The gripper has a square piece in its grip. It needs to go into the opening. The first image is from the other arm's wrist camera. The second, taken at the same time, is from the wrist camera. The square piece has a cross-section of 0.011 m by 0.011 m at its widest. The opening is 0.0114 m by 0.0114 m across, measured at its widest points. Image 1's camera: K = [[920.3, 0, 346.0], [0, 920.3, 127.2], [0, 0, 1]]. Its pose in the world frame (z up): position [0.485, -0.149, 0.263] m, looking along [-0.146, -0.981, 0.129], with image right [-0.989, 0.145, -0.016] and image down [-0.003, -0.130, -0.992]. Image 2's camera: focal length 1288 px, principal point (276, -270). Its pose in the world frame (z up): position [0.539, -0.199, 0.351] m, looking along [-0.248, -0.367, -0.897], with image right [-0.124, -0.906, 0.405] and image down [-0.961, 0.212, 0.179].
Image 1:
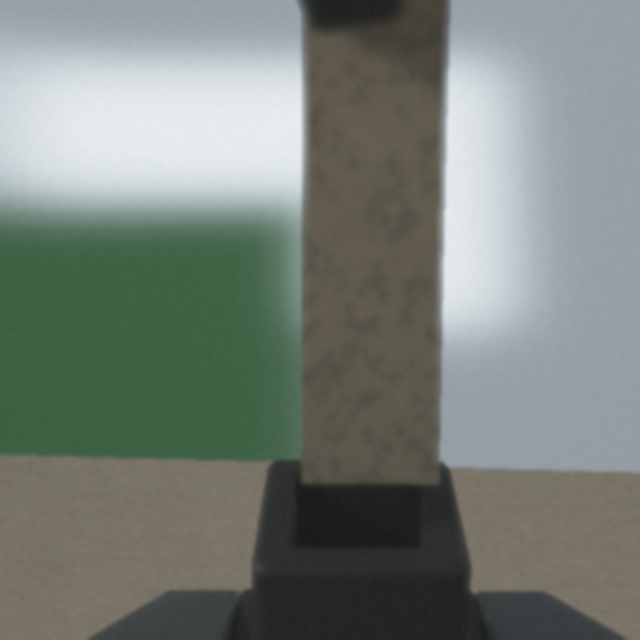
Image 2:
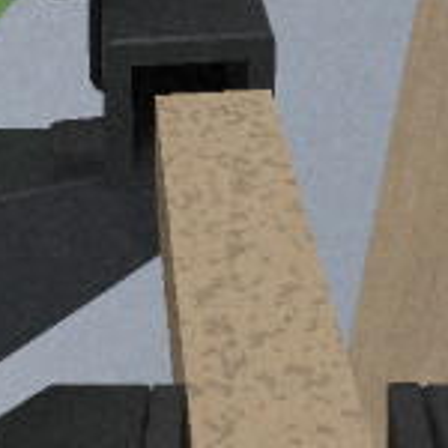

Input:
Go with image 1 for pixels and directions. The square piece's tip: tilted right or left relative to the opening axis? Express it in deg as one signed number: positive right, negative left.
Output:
0

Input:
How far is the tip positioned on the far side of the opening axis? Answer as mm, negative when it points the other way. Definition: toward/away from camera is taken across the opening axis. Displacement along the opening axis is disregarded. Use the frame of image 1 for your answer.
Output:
2

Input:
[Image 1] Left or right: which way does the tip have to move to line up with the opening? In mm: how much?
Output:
Left, 1 mm

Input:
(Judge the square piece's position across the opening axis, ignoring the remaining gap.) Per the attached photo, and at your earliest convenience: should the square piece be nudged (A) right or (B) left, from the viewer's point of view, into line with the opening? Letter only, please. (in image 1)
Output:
B
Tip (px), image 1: (368, 449)
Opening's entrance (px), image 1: (360, 507)
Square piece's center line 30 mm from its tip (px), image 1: (372, 104)
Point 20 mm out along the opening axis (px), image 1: (362, 280)
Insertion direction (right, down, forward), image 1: [-0.01, 0.99, 0.14]
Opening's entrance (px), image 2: (190, 116)
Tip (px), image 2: (213, 144)
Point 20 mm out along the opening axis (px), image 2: (209, 236)
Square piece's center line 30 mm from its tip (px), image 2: (252, 359)
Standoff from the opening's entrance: 4 mm
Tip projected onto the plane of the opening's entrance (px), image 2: (209, 122)
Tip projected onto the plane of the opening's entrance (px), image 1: (368, 496)
